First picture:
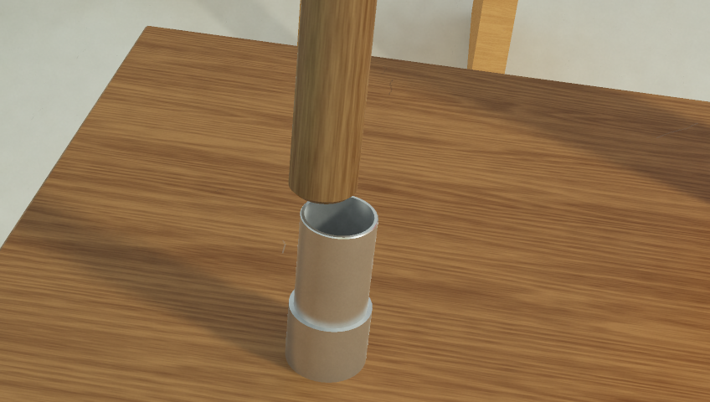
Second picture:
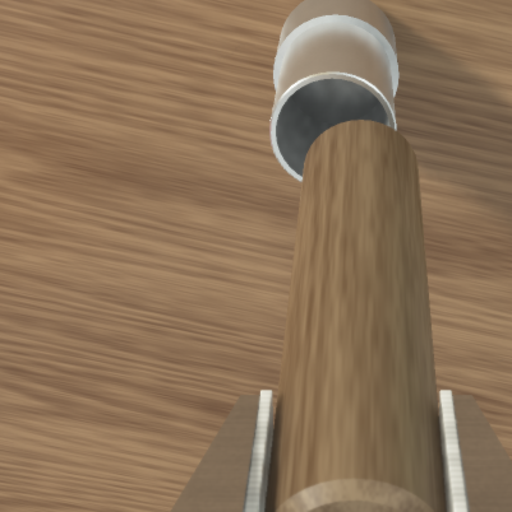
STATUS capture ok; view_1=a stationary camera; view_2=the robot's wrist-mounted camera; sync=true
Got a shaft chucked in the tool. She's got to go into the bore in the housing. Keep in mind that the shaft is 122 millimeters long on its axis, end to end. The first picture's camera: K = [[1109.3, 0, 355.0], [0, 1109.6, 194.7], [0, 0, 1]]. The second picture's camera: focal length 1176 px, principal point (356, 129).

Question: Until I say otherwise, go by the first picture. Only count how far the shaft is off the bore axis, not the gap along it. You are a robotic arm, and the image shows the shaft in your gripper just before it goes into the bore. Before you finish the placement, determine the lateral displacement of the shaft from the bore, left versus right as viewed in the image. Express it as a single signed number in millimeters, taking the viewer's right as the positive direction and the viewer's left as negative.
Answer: -7.4 mm
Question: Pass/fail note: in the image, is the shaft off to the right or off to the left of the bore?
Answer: Off to the left
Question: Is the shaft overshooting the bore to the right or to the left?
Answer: left
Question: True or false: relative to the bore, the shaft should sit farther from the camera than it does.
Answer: False
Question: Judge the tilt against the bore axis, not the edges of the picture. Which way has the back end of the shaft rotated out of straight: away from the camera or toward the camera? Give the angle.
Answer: Away from the camera, 4°
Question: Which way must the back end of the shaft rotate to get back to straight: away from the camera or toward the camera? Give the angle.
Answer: Toward the camera, 4°
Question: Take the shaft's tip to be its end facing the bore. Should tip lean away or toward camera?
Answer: away
